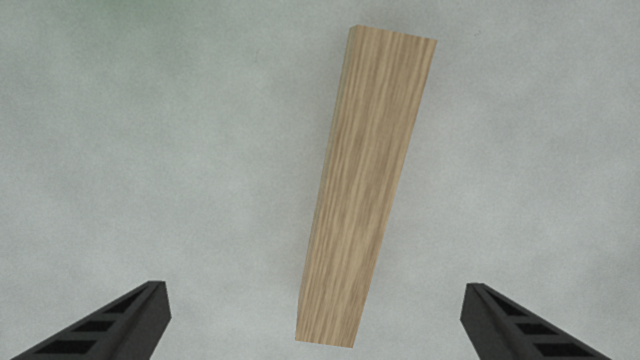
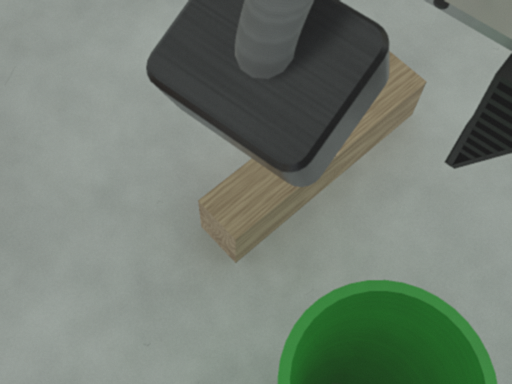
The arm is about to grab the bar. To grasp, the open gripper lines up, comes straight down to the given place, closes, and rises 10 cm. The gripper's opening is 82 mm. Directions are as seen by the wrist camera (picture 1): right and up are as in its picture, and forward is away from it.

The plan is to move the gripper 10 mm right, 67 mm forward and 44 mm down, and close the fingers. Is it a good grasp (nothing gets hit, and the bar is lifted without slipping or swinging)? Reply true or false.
false
